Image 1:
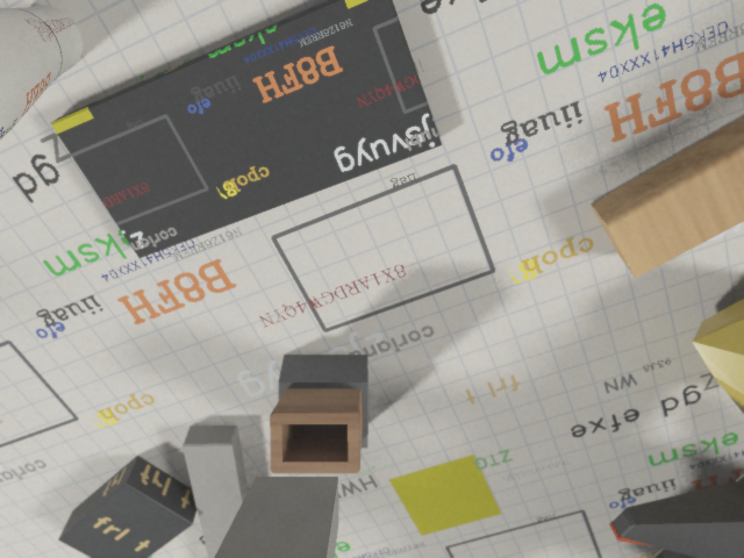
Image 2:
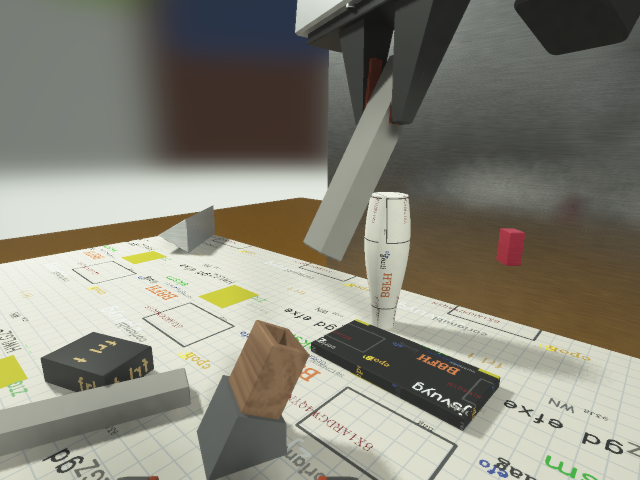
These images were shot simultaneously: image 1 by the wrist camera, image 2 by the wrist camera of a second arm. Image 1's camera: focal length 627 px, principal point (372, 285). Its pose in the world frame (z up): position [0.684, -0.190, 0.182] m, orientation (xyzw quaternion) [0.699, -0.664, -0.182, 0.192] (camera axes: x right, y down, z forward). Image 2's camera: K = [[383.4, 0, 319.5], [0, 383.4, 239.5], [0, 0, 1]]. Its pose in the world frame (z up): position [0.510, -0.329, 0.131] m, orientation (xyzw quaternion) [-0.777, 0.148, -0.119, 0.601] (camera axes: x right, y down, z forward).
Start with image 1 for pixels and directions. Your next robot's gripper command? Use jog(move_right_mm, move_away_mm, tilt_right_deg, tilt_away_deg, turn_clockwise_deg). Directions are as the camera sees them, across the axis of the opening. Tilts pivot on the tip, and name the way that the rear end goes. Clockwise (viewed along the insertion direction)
jog(0.2, -0.1, 0, 0, 0)
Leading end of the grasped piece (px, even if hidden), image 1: (297, 499)
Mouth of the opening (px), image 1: (315, 443)
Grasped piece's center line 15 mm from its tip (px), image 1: (288, 528)
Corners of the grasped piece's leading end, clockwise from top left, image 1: (258, 478), (336, 478), (336, 520), (259, 520)
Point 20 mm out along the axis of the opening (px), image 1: (307, 467)
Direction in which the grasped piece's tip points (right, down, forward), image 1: [0.00, -0.06, 1.00]
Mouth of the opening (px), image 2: (281, 336)
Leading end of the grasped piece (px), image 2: (320, 252)
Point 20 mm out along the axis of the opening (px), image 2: (301, 295)
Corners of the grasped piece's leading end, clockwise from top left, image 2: (304, 243), (321, 250), (338, 261), (320, 253)
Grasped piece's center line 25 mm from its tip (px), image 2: (345, 200)
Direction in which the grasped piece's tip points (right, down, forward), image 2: [-0.42, 0.91, 0.03]
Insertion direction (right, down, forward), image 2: [-0.42, 0.91, 0.03]
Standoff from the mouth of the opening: 41 mm
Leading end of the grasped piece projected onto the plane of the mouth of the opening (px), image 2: (281, 336)
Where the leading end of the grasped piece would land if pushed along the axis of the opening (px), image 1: (314, 443)
